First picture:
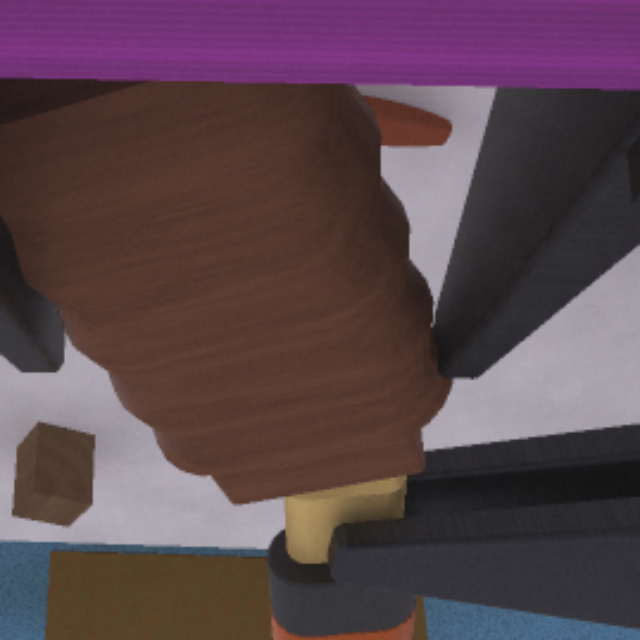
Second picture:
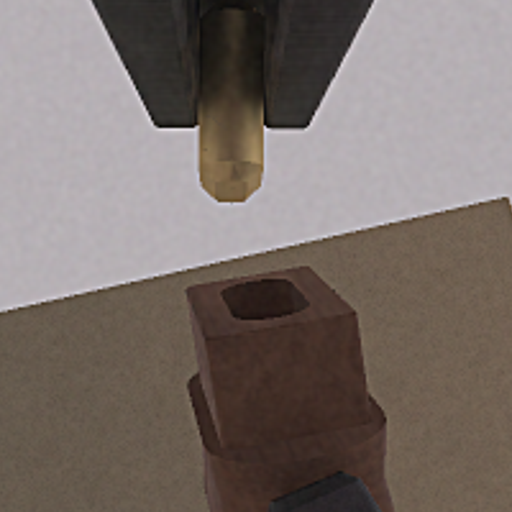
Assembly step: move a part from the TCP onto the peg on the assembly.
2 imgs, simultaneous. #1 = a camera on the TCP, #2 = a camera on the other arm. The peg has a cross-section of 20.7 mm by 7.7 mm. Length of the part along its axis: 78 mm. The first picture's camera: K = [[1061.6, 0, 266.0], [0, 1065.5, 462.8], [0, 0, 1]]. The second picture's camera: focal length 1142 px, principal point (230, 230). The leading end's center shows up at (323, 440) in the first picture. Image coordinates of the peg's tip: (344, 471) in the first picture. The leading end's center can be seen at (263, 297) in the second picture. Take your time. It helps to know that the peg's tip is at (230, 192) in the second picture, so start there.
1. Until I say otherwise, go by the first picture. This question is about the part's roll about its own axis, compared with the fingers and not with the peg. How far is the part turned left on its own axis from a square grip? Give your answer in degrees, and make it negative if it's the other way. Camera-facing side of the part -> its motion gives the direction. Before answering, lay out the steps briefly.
Across its leading end, its midline runs from (230, 458) to (421, 422)
Square in the fingers, that would run from (230, 456) to (421, 424)
So it's rolled about 1° right
=> -1

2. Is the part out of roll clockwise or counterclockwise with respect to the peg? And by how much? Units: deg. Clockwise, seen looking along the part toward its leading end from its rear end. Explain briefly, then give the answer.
Across its leading end, its midline runs from (230, 458) to (421, 422)
Matched to the peg, that would run from (231, 466) to (419, 414)
So it's rolled about 5° clockwise
=> 5° clockwise

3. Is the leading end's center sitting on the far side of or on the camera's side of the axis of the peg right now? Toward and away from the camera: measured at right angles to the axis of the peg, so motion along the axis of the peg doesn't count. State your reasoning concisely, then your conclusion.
The first picture: leading end at (323, 440), peg at (344, 471)
The second picture: leading end at (263, 297), peg at (230, 192)
Let g be the gap along the axis, d the offset away from the first picture's camera, and s the offset to the right in the first picture
s ≈ -3.4 mm
In the first picture it looks 4.7 mm out along the axis: 0.65 g + 0.76 d + 0.01 s = 4.7
In the second picture it looks 13.1 mm out along the axis: 0.99 g - 0.02 d - 0.16 s = 13.1
Solving: g = 12.6 mm, d = -4.5 mm
=> camera's side

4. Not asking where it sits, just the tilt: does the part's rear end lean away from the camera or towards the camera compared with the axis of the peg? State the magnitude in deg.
11° towards

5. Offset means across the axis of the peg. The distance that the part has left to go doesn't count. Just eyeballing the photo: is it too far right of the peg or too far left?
It's too far left.

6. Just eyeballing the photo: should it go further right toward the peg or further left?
It should go further right.

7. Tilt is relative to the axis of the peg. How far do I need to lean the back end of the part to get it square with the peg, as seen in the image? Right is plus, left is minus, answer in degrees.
15°
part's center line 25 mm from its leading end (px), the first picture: (272, 349)
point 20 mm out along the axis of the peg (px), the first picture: (345, 385)
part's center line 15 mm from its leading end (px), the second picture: (280, 412)
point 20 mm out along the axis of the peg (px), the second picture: (229, 356)
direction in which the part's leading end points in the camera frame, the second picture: [-0.15, -0.98, -0.16]
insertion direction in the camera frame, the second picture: [0.01, -0.99, 0.13]
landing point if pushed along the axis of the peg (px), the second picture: (263, 197)
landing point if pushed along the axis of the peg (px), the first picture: (324, 492)
